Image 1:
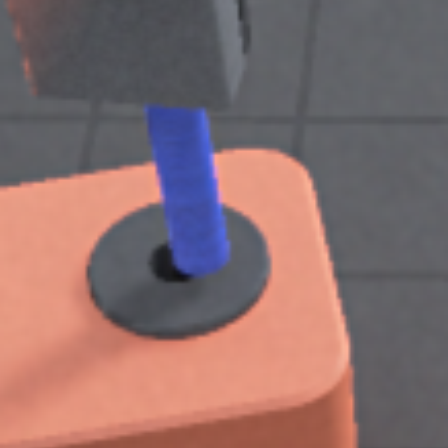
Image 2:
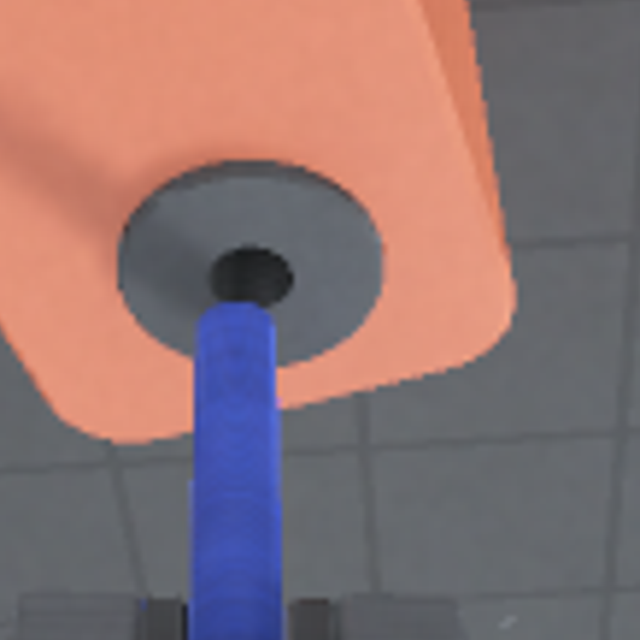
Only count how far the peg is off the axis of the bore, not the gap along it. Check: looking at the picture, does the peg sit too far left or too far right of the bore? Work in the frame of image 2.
Too far left
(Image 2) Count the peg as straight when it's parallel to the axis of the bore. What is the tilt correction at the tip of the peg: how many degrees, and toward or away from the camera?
2° toward the camera
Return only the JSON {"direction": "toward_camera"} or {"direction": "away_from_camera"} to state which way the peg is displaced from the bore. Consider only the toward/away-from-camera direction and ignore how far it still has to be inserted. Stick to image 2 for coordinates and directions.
{"direction": "away_from_camera"}
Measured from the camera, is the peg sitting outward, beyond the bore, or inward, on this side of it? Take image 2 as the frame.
Outward
